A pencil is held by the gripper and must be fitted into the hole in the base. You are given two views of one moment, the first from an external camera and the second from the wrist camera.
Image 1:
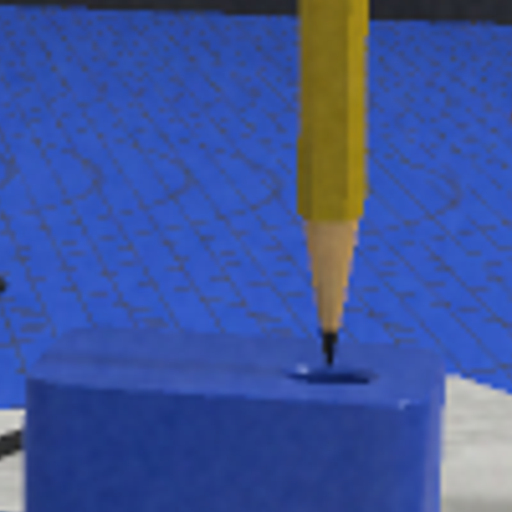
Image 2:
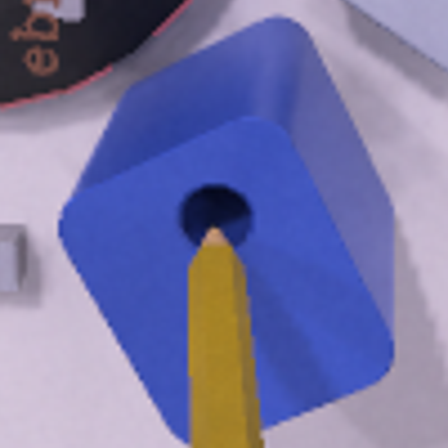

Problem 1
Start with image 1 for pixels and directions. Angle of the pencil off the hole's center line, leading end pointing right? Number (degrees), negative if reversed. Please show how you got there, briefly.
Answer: Leading end at [329, 364]
30 mm back along its center line: [332, 116]
If it were straight, that would be at [339, 110]
The difference has a component of 6.6 px left
At about 8.66 px/mm, that's 6.6 / 8.66 = 0.8 mm
Its rear end leans asin(0.8 / 30) = 2° that way, so its leading end points right
=> 2
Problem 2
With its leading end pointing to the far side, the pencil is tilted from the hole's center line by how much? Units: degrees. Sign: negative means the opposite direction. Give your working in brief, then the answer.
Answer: If it were straight, the pencil would be seen about 79° from end-on
It's seen about 72° from end-on
Its rear end leans 79 - 72 = 7° to the near side, so its leading end points to the far side
=> 7
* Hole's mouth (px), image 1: [329, 374]
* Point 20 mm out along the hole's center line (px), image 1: [336, 206]
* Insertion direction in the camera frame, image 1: [-0.06, 0.96, 0.26]
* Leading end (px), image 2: [213, 225]
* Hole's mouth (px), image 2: [215, 221]
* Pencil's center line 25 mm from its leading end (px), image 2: [217, 285]
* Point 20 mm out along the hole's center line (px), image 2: [201, 272]
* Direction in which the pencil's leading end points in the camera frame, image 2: [0.00, -0.42, 0.91]
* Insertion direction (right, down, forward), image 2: [0.12, -0.46, 0.88]
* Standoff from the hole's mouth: 1.2 mm
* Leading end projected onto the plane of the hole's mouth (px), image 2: [214, 222]
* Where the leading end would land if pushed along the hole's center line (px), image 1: [328, 374]
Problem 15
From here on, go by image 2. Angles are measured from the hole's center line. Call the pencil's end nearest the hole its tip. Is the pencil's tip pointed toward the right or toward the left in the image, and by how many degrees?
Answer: Toward the left, 6°
